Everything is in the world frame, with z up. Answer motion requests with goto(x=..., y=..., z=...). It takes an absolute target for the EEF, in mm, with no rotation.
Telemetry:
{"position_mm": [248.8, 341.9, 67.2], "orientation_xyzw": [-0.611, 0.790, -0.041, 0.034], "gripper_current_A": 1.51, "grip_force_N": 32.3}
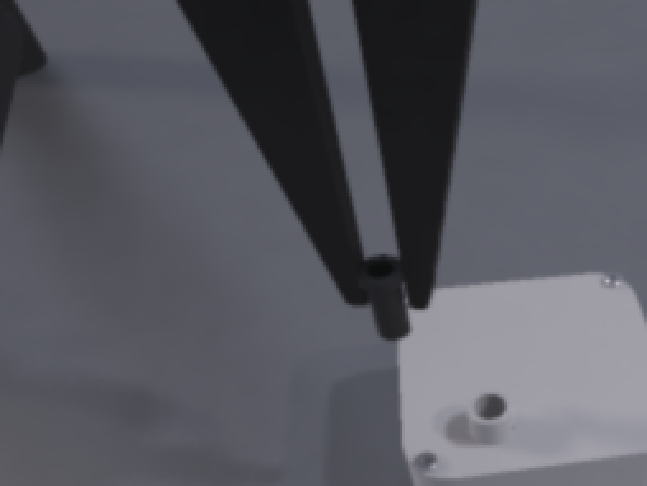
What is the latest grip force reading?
32.3 N

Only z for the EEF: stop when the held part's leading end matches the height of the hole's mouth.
goto(x=248.8, y=341.9, z=53.1)
